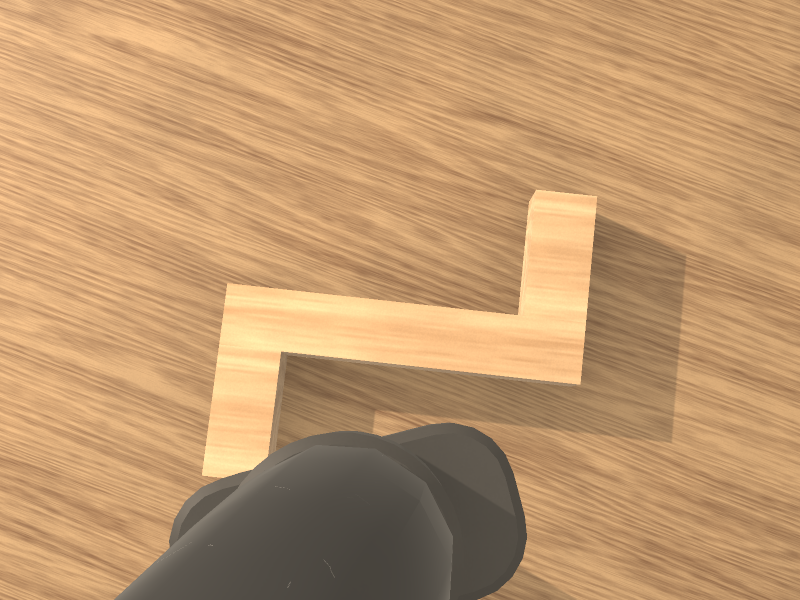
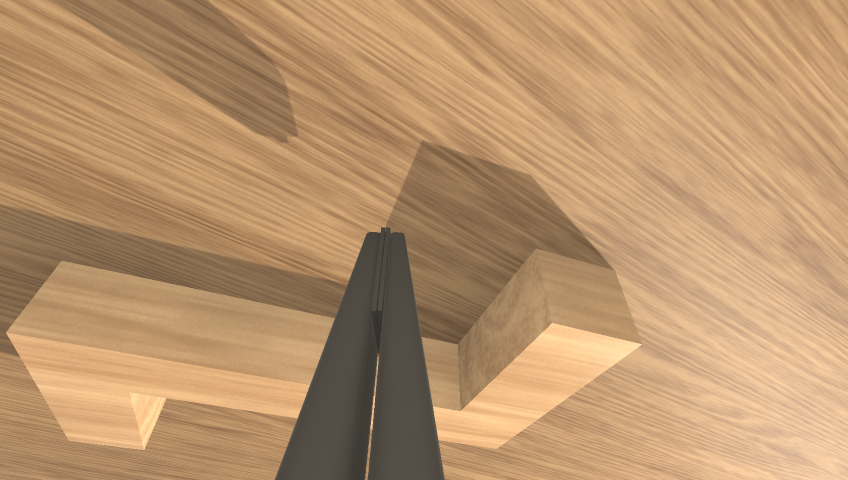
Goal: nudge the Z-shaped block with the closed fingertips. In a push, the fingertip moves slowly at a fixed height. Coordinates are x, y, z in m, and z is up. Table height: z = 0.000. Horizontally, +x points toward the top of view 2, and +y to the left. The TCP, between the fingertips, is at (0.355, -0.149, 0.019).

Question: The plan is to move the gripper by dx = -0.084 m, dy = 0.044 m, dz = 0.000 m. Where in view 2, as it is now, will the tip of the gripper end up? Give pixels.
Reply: (283, 403)

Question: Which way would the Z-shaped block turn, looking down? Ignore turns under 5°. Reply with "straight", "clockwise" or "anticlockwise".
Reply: straight

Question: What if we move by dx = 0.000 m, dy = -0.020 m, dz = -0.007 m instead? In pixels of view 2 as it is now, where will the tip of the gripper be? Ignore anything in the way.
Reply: (472, 233)

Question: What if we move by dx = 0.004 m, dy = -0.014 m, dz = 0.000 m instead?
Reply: (449, 242)

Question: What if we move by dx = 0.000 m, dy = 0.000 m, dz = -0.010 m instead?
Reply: (391, 223)

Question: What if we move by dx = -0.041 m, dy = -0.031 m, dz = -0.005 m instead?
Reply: (496, 332)

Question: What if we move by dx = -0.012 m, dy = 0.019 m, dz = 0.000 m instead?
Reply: (318, 284)

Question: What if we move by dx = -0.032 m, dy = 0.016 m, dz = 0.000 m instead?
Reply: (338, 328)
